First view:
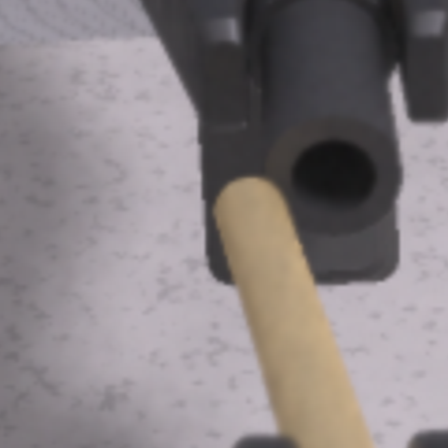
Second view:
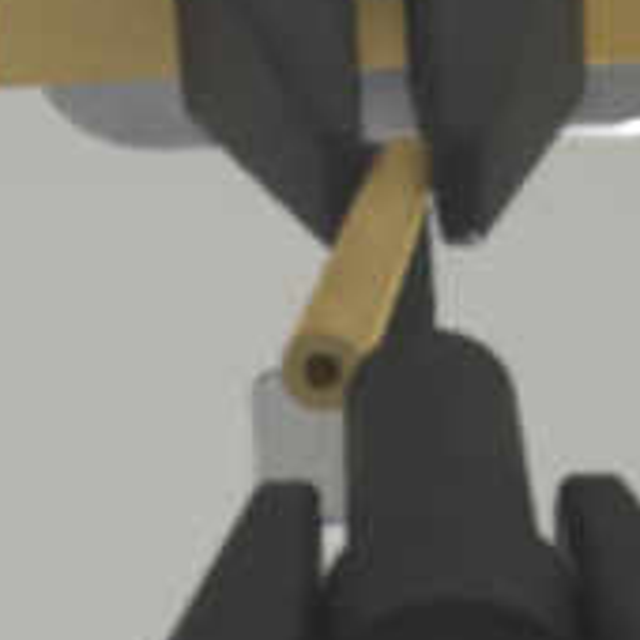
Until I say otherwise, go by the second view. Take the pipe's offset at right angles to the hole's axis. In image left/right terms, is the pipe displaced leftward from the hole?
Yes

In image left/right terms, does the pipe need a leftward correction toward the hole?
No

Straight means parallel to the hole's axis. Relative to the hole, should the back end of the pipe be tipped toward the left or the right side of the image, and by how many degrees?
Toward the left side, 7 degrees

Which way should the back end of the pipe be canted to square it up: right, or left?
It should be canted left.

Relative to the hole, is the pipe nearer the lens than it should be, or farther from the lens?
Nearer

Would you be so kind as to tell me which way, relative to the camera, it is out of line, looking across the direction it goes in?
Toward the camera

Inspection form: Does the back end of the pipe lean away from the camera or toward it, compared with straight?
The back end leans 7° away from the camera.

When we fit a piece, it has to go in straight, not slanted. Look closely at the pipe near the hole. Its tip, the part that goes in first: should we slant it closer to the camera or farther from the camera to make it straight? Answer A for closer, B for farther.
B
